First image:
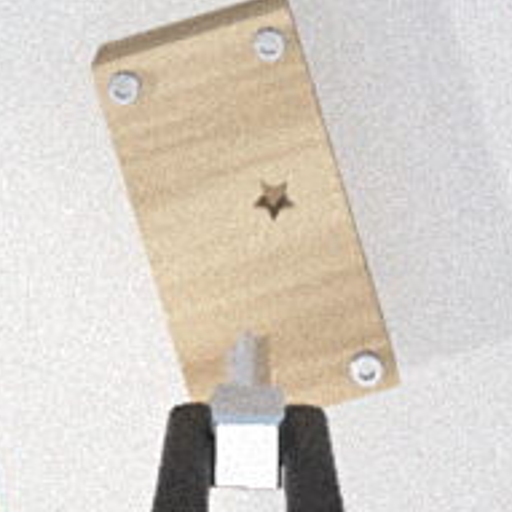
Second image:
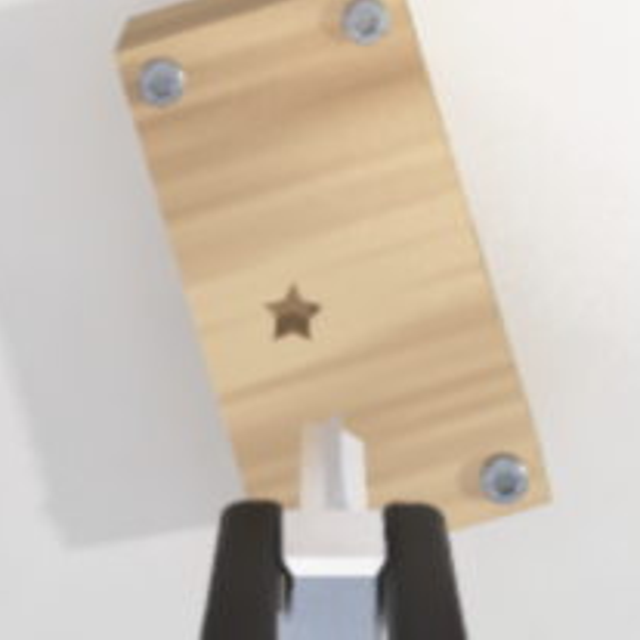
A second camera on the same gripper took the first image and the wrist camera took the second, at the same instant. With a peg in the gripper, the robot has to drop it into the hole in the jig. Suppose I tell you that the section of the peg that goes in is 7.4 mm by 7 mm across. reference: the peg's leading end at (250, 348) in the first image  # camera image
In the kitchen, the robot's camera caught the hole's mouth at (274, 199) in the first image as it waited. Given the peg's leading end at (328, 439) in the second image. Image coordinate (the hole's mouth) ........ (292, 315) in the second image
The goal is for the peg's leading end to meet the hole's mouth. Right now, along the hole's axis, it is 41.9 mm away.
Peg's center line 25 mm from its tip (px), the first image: (247, 440)
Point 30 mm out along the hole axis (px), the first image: (278, 273)
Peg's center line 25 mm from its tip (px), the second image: (332, 590)
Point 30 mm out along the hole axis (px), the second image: (286, 435)
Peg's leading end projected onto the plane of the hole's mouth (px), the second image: (328, 271)
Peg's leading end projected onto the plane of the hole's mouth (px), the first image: (248, 231)
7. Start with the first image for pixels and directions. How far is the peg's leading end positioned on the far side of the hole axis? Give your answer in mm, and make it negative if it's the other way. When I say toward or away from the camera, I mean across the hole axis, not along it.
+6.0
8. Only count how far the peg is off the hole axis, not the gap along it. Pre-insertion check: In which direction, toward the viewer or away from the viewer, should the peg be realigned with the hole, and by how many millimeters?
Toward the viewer, 6.0 mm
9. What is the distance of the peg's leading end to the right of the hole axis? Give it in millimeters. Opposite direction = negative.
-5.2
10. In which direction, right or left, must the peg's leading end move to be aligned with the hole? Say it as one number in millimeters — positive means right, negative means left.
+5.2
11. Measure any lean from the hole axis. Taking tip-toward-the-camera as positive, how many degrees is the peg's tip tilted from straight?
-2 degrees
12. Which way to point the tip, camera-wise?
Toward the camera.
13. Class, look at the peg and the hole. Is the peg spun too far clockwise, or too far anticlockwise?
clockwise
